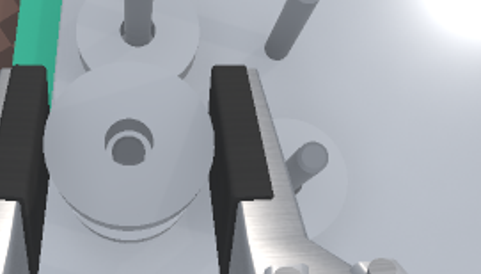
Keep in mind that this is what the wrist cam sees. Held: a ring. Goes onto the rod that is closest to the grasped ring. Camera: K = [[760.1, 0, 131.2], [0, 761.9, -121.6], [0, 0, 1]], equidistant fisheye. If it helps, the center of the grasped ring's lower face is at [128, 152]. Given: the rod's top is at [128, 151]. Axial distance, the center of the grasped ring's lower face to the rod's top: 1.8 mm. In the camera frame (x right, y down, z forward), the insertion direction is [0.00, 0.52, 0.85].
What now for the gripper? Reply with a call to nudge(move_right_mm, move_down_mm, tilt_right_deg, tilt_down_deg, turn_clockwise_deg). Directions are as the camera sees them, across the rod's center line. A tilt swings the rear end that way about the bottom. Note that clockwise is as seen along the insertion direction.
nudge(-0.1, -0.8, 0, 0, 0)

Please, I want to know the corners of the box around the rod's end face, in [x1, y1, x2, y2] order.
[116, 139, 141, 163]

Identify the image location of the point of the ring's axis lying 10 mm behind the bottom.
[128, 143]

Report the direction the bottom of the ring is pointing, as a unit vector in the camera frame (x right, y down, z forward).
[0.00, 0.52, 0.85]

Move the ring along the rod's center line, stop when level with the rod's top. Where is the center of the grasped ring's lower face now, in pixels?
[128, 154]
